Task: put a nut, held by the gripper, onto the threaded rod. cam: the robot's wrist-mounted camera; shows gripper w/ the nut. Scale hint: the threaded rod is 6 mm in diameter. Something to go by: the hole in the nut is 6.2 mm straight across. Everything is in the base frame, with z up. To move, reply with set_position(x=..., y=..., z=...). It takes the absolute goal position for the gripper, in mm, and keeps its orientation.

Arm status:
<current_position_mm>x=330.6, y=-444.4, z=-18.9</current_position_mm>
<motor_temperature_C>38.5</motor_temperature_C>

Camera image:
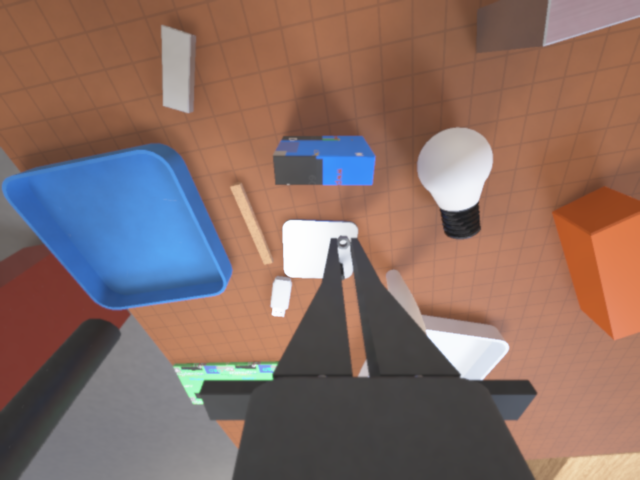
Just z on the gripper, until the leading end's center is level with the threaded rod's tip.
set_position(x=330.6, y=-444.4, z=-20.9)
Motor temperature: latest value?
38.5 C
